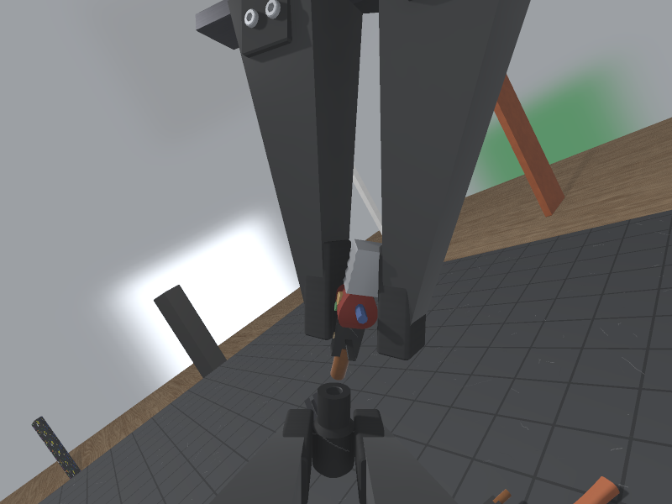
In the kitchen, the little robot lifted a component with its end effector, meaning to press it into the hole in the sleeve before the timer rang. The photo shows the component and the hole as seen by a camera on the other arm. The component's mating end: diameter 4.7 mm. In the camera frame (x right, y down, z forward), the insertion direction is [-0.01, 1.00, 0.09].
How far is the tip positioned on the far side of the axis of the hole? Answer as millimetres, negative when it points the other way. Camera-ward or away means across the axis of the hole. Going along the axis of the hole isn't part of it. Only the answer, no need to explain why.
-2.6
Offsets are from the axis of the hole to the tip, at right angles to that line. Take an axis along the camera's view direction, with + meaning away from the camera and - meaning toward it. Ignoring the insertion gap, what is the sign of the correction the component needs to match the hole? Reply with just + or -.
+
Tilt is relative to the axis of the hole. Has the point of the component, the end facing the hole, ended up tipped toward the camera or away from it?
Away from it
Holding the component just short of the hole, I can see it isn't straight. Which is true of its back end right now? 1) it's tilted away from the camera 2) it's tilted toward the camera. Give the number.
2
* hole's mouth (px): [334, 390]
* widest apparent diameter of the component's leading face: 15 px
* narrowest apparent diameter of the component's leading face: 11 px
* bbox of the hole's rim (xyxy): [326, 386, 342, 394]
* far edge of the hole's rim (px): [334, 386]
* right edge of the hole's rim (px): [342, 390]
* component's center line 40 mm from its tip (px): [367, 260]
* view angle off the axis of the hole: 62 deg
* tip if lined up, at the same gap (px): [334, 371]
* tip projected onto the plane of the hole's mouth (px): [337, 394]
